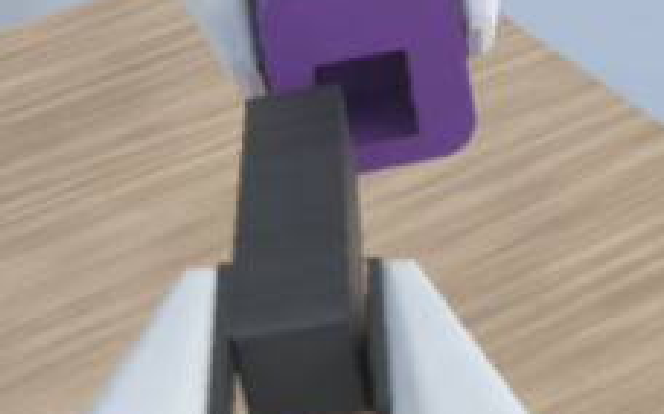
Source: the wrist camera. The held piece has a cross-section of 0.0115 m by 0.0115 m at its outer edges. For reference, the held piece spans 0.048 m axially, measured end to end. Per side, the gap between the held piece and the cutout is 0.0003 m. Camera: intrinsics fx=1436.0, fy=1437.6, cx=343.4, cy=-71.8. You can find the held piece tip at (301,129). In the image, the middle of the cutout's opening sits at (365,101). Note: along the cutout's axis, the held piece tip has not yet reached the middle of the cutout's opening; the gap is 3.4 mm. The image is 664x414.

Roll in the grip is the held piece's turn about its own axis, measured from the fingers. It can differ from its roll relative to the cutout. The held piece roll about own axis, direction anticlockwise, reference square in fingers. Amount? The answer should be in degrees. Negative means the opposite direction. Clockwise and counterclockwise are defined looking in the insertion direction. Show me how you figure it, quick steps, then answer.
Across its leading end, its midline runs from (260,137) to (342,122)
Square in the fingers, that would run from (260,131) to (343,128)
So it's rolled about 9° anticlockwise
Final answer: 9
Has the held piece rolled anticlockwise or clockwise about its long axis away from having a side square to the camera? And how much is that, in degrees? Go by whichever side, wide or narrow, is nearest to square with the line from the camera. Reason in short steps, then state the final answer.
Across its leading end, its midline runs from (260,137) to (342,122)
Square to the camera, that would run from (260,130) to (343,129)
So it's rolled about 12° anticlockwise
Final answer: Anticlockwise, 12°
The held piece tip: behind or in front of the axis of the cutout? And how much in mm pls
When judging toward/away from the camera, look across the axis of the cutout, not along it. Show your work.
Leading end at (301,129), cutout at (365,101)
Gap along the axis ≈ 3.4 mm
Pushed straight in, it lands at (300,117)
Its miss has a component of 5.6 px away from the viewer
Scale that way ≈ 7.3 px/mm
Offset = 5.6 / 7.3 = 0.8 mm
Final answer: Behind, 0.8 mm
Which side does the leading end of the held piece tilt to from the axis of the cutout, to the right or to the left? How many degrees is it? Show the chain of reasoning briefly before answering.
Leading end at (301,129)
30 mm back along its center line: (301,266)
If it were straight, that would be at (316,265)
The difference has a component of 15.0 px to the left
At about 9.84 px/mm, that's 15.0 / 9.84 = 1.5 mm
Its rear end leans asin(1.5 / 30) = 3° that way, so its leading end points to the right
Final answer: Right, 3°
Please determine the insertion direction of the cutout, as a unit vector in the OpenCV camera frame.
[-0.08, -0.33, 0.94]
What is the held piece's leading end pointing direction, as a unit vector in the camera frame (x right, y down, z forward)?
[-0.03, -0.33, 0.94]
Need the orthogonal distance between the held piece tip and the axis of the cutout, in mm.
8.4 mm
